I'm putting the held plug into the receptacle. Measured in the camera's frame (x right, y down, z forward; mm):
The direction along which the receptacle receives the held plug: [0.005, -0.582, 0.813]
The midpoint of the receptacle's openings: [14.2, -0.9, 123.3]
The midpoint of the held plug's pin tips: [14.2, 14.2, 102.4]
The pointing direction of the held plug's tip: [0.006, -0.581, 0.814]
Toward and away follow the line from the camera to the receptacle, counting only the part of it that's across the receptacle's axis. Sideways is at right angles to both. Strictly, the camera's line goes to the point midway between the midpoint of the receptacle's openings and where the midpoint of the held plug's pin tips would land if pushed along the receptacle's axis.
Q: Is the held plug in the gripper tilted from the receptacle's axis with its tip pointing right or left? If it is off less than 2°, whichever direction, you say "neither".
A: neither
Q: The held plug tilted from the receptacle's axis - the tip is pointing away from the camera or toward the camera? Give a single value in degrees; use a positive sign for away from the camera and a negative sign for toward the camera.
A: 0
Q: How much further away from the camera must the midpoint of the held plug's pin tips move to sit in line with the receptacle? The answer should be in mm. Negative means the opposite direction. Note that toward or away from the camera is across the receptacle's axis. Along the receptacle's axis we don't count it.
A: 0
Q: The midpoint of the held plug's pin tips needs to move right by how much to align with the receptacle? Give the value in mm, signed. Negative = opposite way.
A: 0
